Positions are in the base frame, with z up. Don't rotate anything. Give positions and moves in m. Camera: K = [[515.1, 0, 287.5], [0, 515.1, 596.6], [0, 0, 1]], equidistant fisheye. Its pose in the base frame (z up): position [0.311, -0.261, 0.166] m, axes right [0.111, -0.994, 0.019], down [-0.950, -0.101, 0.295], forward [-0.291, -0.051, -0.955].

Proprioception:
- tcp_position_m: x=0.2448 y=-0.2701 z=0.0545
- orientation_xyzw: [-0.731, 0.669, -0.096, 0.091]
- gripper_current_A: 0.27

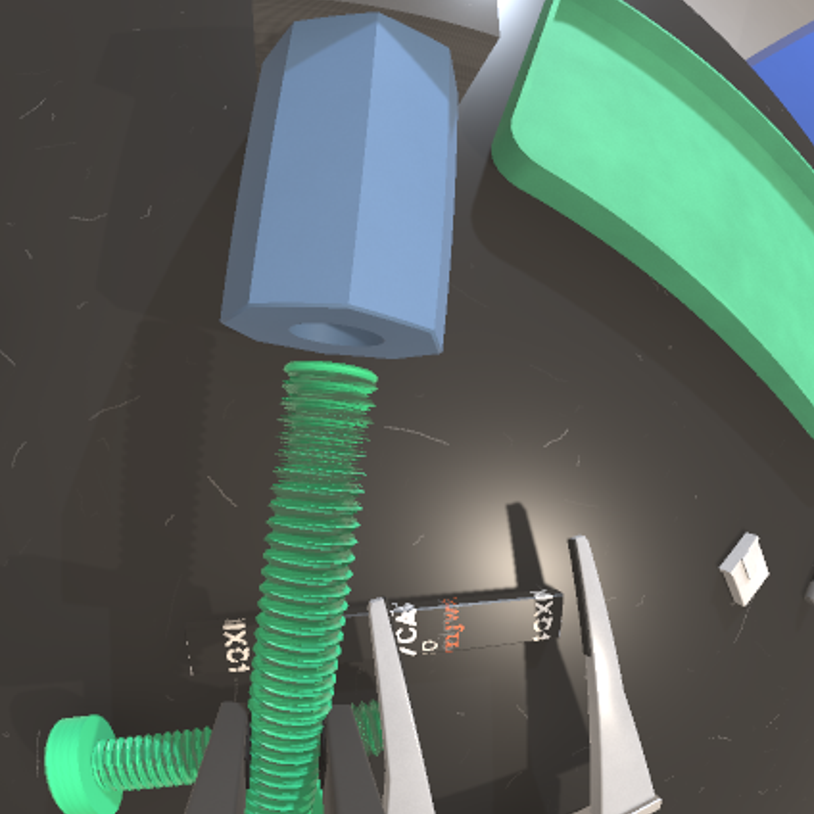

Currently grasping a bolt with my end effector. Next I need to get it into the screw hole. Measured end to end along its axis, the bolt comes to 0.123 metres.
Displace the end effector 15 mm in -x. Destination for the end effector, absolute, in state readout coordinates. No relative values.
x=0.2298 y=-0.2701 z=0.0545
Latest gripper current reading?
0.27 A
